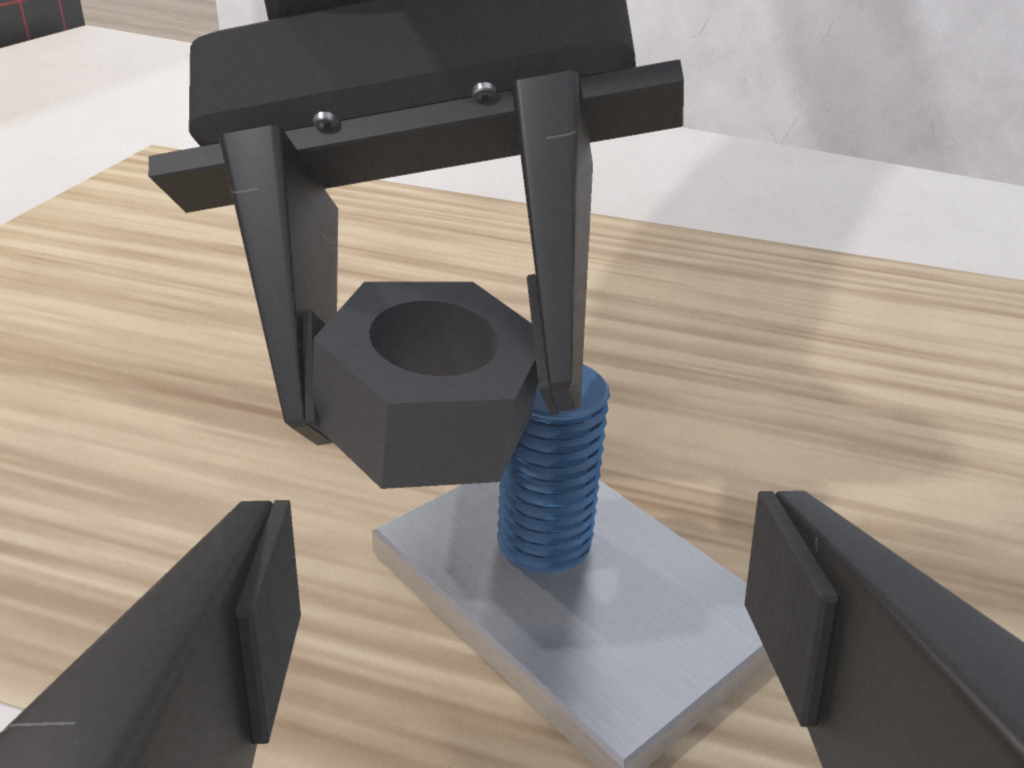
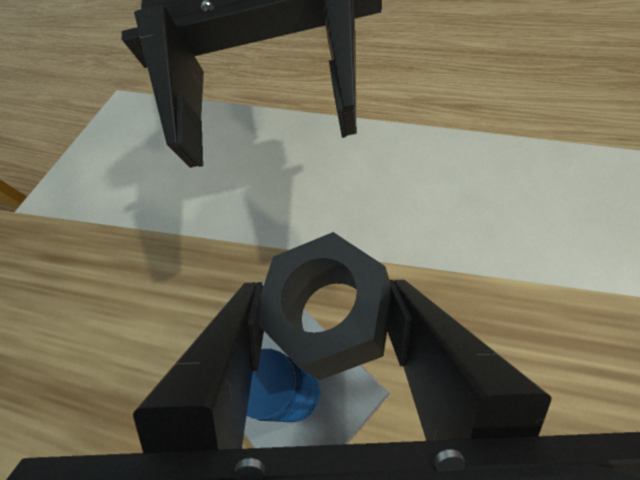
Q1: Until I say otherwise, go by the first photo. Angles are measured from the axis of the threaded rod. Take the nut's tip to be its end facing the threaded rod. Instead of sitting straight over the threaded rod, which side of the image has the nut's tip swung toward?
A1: Left
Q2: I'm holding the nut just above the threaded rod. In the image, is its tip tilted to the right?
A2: No
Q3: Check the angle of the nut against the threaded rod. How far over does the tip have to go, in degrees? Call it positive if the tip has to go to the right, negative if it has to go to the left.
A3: +6°
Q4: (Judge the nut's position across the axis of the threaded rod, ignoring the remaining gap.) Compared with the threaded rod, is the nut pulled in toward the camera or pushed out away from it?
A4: Pulled in
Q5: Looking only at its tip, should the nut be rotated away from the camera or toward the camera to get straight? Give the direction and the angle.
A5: Toward the camera, 4°
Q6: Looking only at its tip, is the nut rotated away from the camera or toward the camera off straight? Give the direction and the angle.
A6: Away from the camera, 4°
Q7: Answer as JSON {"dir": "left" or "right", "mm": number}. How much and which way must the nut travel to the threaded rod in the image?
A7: {"dir": "right", "mm": 27.3}
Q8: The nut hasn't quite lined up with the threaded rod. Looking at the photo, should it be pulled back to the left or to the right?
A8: It should be pulled back to the right.
